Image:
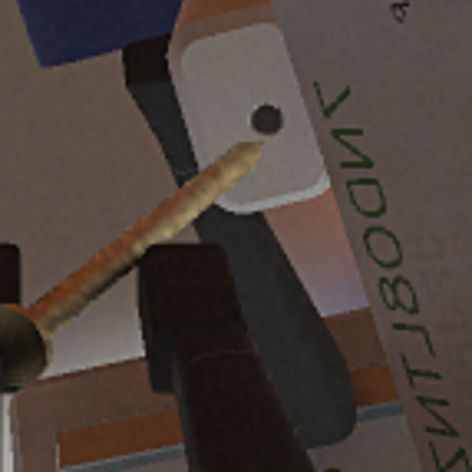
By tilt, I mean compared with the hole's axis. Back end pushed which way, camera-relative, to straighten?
Toward the camera.
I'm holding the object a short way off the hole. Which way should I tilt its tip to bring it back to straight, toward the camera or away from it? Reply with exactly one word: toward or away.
away
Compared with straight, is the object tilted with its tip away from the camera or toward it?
It's tilted with its tip toward the camera.
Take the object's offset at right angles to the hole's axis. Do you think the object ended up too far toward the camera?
Yes
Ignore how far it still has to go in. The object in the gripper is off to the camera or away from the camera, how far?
To the camera, 1.2 mm.
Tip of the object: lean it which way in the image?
Left
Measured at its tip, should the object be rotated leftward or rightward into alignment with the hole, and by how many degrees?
Leftward, 19°
